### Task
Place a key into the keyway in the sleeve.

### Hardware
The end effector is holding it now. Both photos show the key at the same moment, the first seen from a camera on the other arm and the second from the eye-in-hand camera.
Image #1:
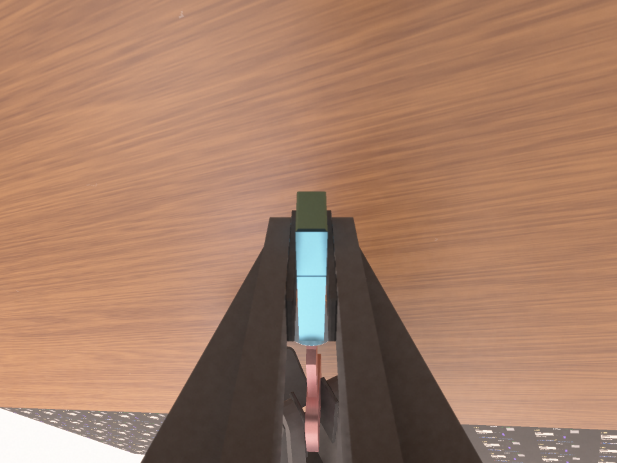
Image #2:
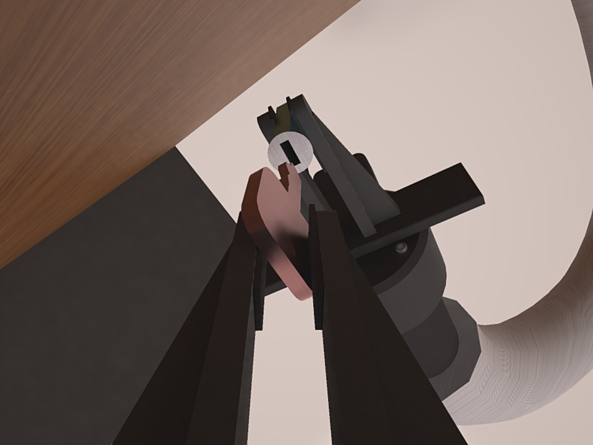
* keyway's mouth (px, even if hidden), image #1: (311, 320)
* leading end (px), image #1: (311, 345)
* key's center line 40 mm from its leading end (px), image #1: (314, 406)
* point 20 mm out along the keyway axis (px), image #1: (311, 361)
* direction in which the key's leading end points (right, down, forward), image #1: [-0.02, -0.68, -0.73]
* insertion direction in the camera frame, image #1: [0.00, -0.70, -0.71]
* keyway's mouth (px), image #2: (290, 153)
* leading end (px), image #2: (290, 168)
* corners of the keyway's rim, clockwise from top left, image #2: (279, 144), (288, 139), (301, 162), (292, 167)
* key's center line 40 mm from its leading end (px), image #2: (283, 240)
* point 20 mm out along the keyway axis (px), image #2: (290, 180)
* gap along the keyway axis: 12 mm
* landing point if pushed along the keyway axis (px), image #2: (290, 153)
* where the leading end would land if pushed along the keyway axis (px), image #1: (311, 320)
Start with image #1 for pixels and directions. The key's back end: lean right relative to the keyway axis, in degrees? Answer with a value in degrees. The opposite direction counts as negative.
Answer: +1
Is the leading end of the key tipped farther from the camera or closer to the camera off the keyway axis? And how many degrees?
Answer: closer, 1°
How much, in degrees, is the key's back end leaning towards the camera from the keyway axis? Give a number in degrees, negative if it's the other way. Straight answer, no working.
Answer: -1
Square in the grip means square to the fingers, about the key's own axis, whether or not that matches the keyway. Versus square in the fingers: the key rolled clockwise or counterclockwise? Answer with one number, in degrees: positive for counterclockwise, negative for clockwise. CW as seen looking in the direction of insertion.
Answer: +31
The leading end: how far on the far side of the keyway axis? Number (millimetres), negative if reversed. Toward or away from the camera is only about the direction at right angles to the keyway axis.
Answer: 0
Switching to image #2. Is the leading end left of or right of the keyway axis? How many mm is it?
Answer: 0 mm
